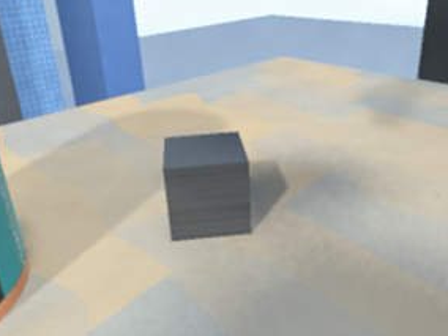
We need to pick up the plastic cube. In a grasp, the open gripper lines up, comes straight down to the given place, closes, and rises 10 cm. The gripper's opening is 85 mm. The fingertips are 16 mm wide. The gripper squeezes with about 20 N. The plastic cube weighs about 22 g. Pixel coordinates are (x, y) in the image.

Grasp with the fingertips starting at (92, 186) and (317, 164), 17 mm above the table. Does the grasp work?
Yes.
